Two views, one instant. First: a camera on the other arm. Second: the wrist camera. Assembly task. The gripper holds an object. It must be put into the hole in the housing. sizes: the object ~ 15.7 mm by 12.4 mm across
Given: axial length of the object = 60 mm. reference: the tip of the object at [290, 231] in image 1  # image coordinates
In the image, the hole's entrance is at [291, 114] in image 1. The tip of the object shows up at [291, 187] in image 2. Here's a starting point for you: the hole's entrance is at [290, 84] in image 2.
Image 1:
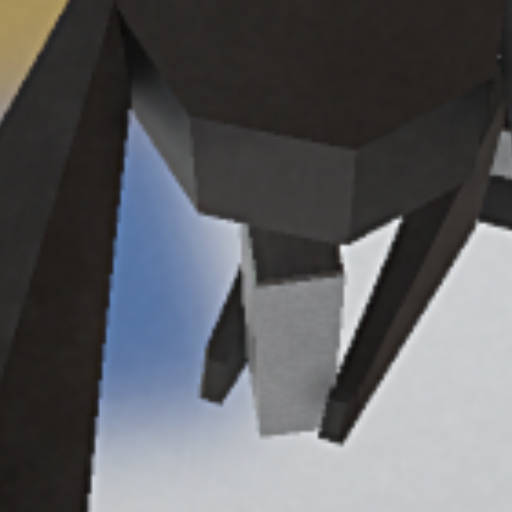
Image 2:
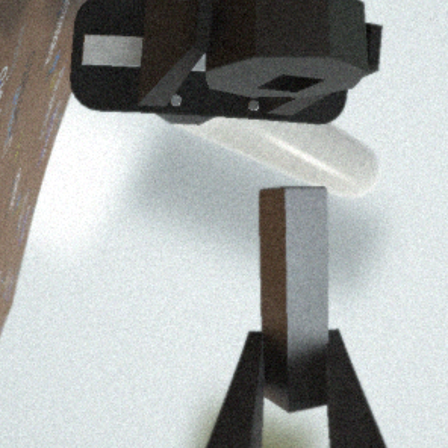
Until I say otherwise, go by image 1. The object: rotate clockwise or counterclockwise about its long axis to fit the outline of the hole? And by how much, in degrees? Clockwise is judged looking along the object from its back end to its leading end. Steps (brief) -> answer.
Across its leading end, its midline runs from [249, 236] to [331, 225]
Matched to the hole, that would run from [249, 236] to [331, 225]
So it's rolled about 0°
=> 0°
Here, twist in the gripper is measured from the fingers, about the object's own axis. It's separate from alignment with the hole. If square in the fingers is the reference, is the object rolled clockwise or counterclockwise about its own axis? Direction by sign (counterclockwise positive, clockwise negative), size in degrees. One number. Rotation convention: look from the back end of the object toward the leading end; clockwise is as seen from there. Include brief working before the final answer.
Across its leading end, its midline runs from [249, 236] to [331, 225]
Square in the fingers, that would run from [251, 219] to [329, 243]
So it's rolled about 29° clockwise
=> -29
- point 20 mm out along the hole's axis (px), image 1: [290, 200]
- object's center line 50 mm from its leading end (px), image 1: [289, 373]
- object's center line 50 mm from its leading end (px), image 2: [294, 370]
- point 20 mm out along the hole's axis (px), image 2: [291, 156]
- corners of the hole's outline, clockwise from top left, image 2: [255, 88], [282, 74], [326, 79], [296, 92]
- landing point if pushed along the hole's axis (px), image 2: [289, 84]
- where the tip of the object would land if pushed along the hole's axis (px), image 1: [292, 114]
